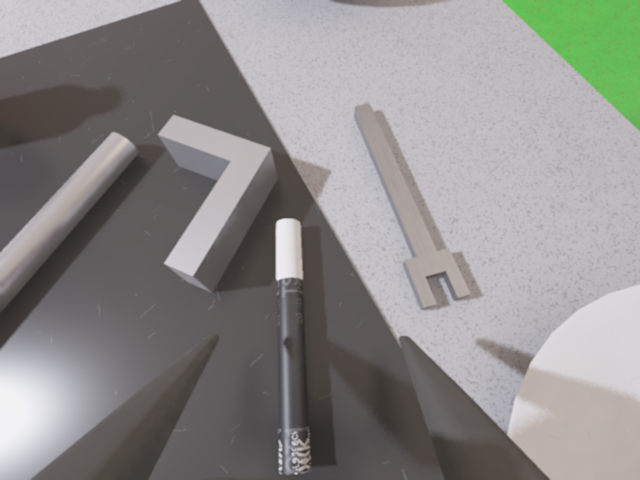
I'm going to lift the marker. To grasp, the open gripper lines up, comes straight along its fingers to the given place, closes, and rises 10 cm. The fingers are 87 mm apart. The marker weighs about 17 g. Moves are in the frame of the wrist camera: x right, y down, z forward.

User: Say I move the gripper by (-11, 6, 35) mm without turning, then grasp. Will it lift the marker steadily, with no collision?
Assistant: Yes
